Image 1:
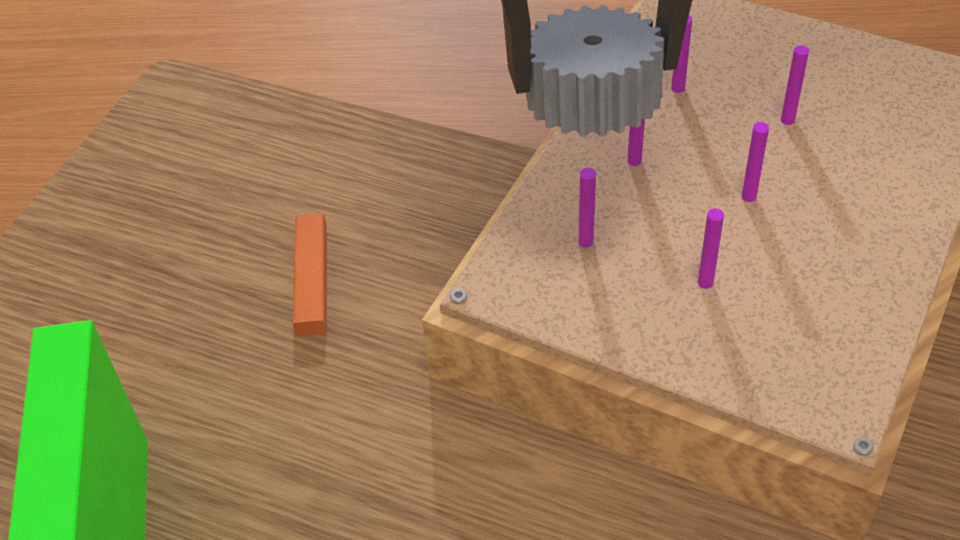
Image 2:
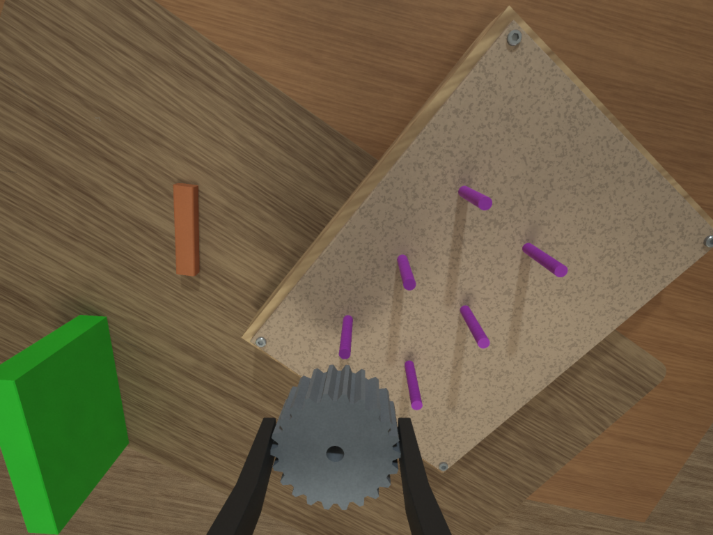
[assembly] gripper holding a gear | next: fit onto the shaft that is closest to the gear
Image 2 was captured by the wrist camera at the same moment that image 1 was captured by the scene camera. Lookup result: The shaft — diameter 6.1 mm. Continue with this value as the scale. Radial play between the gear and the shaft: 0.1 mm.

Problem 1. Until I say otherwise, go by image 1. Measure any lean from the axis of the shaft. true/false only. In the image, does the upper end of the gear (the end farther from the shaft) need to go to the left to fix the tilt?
false

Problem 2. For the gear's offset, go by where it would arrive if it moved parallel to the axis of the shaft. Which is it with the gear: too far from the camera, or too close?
Too close to the camera, 4 mm.

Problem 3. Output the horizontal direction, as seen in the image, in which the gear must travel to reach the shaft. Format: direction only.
left

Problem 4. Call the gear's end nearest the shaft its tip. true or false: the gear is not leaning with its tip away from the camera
true
